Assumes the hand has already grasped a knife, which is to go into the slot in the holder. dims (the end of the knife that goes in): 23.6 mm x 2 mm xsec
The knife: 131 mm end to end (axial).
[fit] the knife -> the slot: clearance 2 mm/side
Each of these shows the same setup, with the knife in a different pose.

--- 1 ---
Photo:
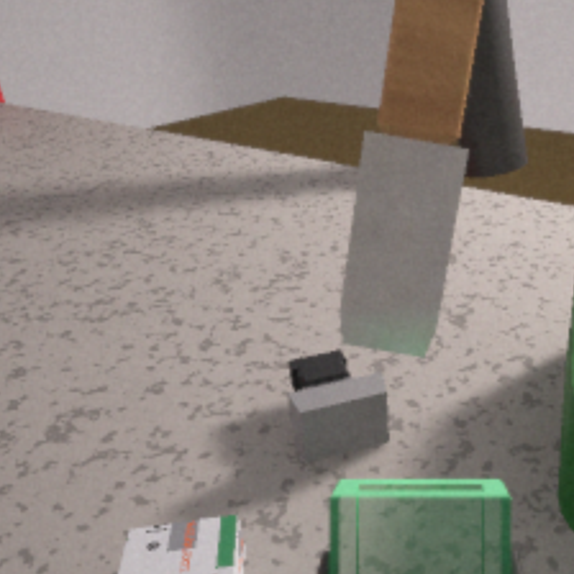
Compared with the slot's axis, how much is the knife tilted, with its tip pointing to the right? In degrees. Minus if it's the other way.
-9
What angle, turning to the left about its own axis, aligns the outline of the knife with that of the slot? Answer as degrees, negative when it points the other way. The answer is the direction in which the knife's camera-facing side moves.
0
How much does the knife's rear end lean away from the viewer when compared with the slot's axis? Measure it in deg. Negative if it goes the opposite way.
-14
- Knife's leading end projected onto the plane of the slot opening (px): [383, 471]

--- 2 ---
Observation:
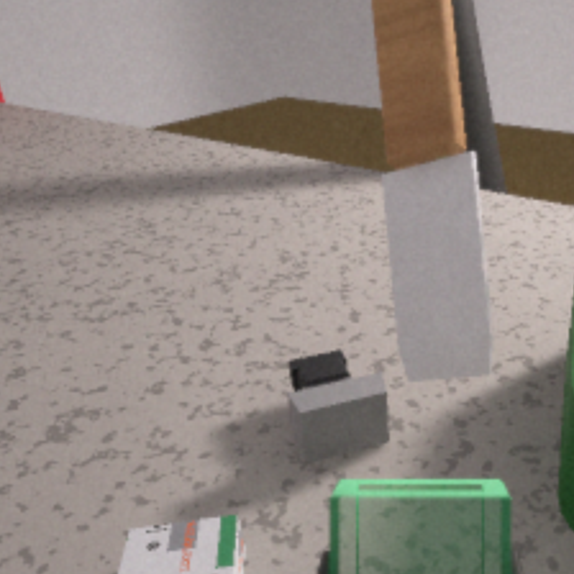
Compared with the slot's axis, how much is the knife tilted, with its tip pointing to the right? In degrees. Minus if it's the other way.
+6
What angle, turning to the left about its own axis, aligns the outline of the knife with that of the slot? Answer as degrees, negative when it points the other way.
-28
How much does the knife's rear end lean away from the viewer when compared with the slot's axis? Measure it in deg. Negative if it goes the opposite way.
+3
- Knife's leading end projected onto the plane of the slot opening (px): [447, 480]

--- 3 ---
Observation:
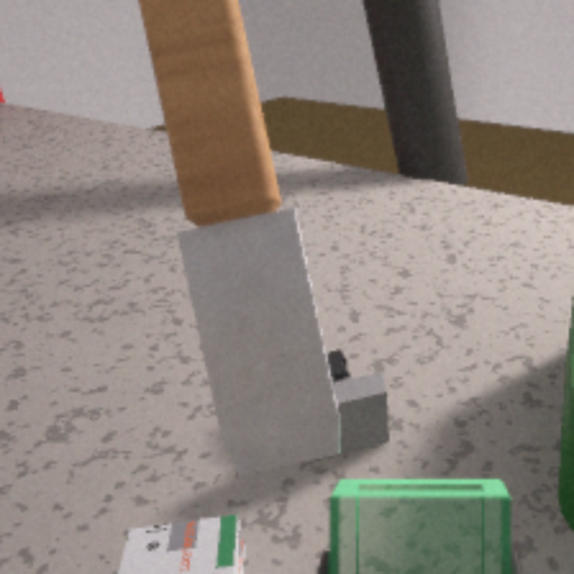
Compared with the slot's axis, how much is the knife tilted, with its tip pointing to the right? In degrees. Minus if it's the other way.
+12
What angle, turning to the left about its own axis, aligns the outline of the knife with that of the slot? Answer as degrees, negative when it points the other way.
0
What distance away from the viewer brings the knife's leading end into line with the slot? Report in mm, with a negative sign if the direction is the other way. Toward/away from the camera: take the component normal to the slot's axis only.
+10.2
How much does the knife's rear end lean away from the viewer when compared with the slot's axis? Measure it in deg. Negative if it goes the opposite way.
+1
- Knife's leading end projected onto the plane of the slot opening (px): [289, 502]

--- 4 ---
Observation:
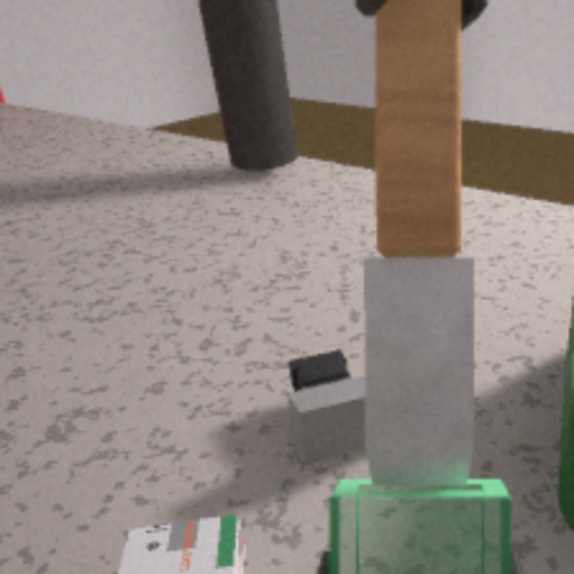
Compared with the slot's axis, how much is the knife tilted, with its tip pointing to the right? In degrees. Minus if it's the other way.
0
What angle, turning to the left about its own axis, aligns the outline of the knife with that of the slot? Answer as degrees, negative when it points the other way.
0
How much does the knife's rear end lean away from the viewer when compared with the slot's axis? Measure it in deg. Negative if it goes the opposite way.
0
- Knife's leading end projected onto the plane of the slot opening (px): [419, 488]

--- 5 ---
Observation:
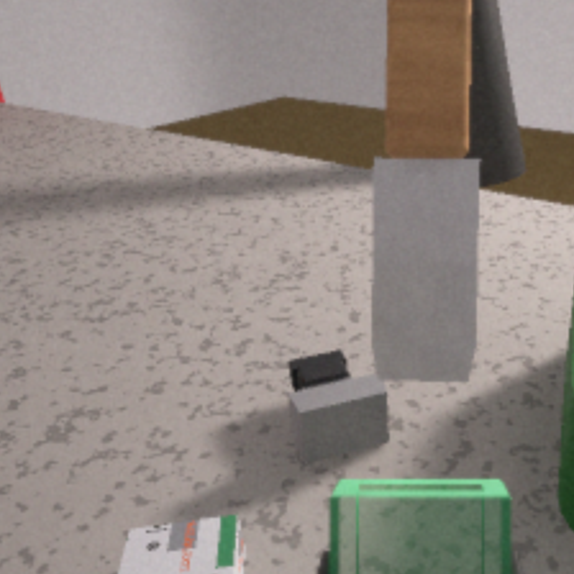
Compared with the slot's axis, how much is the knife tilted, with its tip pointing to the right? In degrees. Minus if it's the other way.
-1
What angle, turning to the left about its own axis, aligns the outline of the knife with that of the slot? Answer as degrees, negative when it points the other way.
-1
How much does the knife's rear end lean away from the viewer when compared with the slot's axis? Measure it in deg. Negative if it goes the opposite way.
-1
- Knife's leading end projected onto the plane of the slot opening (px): [423, 481]
